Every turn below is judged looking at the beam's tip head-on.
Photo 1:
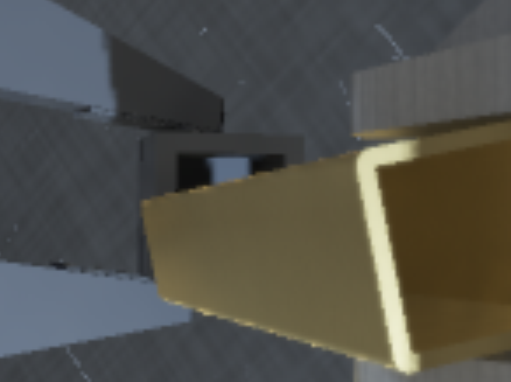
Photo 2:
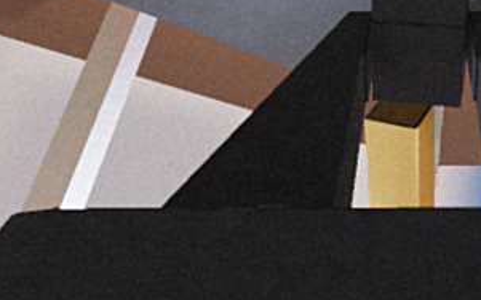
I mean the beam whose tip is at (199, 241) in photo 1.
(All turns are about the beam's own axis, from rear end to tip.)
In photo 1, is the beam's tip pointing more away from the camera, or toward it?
away

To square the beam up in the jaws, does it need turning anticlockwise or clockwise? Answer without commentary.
anticlockwise
